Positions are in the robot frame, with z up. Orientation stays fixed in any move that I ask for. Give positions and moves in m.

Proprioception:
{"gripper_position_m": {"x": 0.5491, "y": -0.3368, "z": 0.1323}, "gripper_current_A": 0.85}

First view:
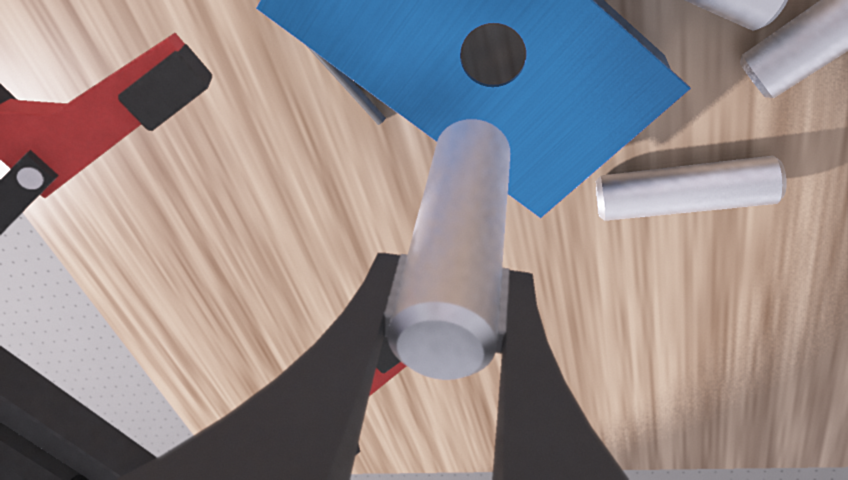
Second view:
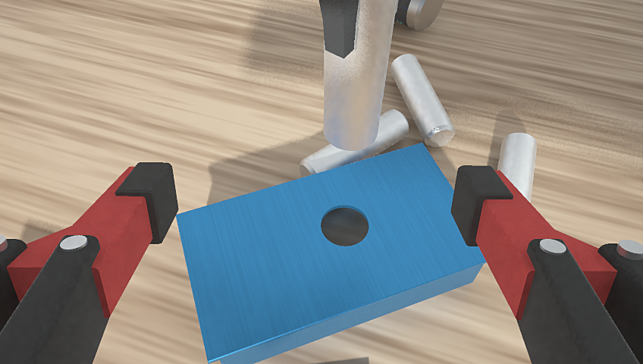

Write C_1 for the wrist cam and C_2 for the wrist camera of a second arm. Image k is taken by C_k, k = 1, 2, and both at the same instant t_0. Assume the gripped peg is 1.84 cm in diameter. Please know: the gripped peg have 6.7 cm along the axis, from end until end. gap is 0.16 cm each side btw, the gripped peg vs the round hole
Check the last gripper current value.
0.85 A

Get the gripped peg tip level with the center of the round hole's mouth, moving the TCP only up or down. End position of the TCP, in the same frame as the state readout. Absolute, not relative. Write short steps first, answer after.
Now at {"x": 0.5491, "y": -0.3368, "z": 0.1323}
Move by {"x": 0.0000, "y": 0.0000, "z": -0.0614}
x: 0.5491 + 0.0000 = 0.5491
y: -0.3368 + 0.0000 = -0.3368
z: 0.1323 - 0.0614 = 0.0709
Answer: {"x": 0.5491, "y": -0.3368, "z": 0.0709}
